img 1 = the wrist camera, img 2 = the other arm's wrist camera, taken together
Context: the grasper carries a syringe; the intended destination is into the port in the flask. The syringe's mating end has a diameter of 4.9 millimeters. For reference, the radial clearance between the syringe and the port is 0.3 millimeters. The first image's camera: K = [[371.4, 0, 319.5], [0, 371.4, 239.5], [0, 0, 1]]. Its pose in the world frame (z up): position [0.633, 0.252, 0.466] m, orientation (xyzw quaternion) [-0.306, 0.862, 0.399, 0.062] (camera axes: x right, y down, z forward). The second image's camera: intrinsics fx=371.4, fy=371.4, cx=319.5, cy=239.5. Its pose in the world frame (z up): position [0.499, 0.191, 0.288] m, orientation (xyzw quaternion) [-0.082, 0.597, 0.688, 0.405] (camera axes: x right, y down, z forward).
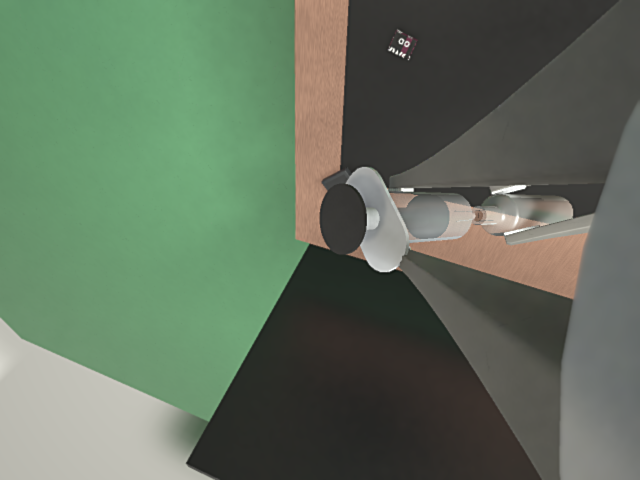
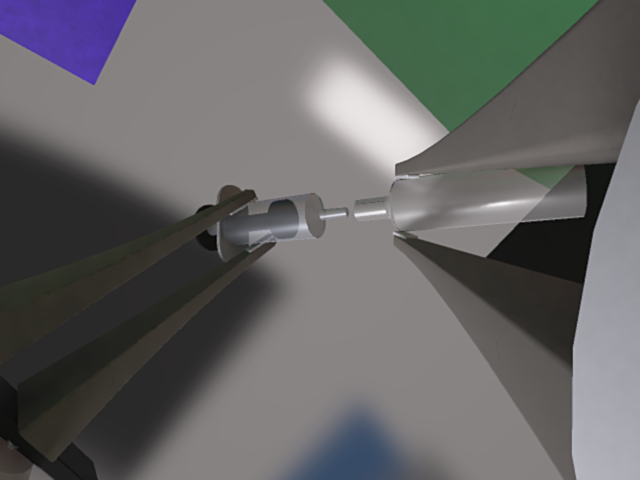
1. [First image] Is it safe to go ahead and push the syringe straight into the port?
Yes. It's lined up and straight, so guide it straight in.
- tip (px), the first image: (471, 215)
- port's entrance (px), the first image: (477, 215)
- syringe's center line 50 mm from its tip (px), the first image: (397, 217)
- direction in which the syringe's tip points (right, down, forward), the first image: [0.82, -0.05, 0.58]
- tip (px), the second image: (347, 211)
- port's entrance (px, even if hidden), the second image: (358, 210)
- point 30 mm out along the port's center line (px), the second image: (297, 217)
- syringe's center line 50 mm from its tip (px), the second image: (253, 222)
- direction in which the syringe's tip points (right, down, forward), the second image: [0.89, -0.07, -0.45]
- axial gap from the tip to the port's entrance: 5 mm
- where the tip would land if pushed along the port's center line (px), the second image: (358, 210)
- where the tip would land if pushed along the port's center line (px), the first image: (477, 215)
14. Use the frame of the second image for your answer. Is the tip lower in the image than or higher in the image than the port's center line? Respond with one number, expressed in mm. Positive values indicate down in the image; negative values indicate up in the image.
0
